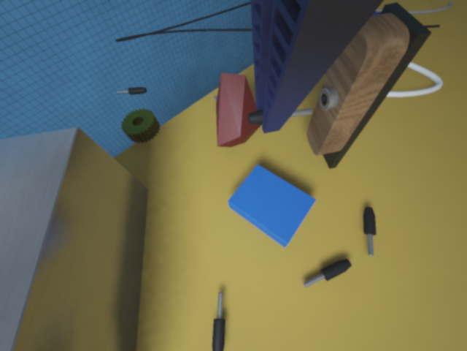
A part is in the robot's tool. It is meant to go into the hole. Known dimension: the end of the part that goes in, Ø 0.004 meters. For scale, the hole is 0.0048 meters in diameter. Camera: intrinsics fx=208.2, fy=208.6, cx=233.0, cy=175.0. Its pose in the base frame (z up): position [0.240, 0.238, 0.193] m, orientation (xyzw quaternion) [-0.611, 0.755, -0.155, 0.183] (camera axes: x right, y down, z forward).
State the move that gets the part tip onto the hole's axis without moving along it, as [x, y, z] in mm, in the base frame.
[11.5, 0.0, -4.2]
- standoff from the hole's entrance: 14.3 mm
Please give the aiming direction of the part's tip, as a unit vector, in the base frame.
[0.02, -0.99, -0.15]
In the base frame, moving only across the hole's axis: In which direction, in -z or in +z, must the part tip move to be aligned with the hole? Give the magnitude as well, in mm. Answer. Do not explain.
4.2 mm -z
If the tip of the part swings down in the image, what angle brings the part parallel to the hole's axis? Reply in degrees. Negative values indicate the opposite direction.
-4.8
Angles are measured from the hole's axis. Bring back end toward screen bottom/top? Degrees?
Toward screen bottom, 4.8°
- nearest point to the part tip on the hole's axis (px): (303, 103)
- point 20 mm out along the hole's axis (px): (295, 105)
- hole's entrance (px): (324, 99)
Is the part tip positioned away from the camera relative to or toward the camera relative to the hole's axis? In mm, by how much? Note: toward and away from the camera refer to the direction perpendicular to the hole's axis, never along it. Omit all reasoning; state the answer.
10.8 mm toward
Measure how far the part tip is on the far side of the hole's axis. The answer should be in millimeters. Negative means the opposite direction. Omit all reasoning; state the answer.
-10.8
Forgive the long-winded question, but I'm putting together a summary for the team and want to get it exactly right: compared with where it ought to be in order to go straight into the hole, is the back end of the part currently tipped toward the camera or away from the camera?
Toward
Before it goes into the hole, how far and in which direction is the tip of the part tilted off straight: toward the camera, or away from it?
7.4° away from the camera
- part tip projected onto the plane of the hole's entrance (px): (333, 107)
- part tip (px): (311, 111)
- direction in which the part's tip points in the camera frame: [0.98, -0.15, 0.15]
